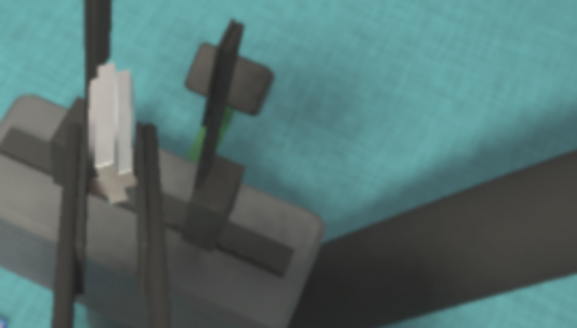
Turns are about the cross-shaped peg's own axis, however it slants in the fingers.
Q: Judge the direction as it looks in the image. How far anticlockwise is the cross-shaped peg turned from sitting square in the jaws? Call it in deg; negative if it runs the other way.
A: 18.7
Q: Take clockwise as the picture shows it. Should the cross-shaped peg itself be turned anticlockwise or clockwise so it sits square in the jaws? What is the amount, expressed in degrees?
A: clockwise, 18.7°
